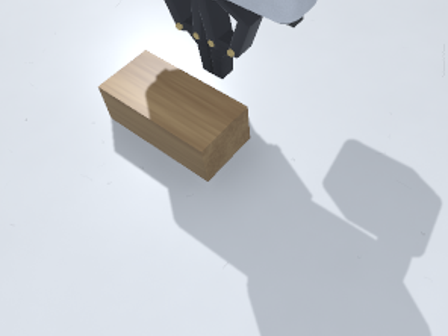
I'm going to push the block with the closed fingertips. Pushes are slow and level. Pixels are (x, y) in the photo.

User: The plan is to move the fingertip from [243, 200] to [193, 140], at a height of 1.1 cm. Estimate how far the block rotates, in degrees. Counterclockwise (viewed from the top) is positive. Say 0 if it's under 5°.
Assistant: 0
